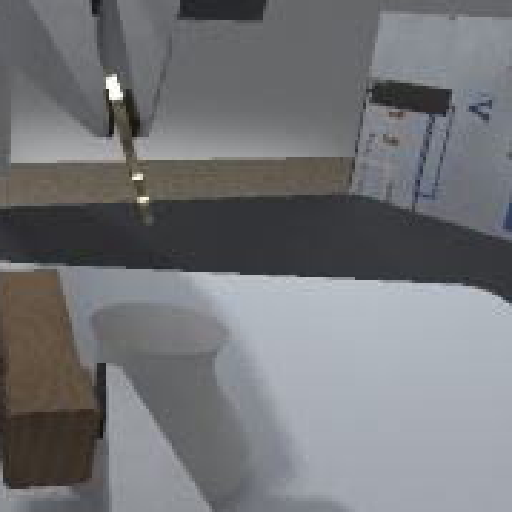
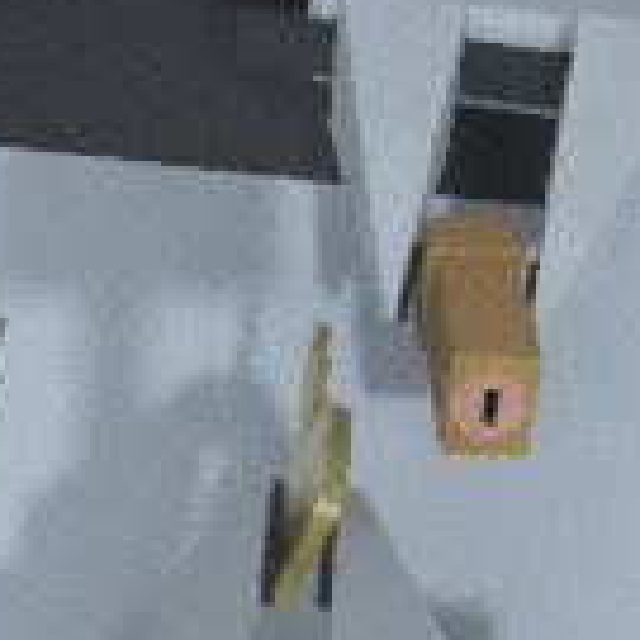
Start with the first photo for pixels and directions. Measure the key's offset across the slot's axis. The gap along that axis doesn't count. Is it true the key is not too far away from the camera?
Yes
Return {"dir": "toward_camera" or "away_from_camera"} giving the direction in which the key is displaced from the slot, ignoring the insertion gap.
{"dir": "toward_camera"}
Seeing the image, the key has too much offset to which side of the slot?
The right
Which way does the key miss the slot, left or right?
right
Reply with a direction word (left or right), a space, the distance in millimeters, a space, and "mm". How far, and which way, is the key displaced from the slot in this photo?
right 33 mm
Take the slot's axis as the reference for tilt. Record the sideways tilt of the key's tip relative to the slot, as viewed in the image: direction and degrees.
Left, 4°
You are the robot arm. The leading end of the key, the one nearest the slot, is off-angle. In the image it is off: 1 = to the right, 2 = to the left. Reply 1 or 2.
2
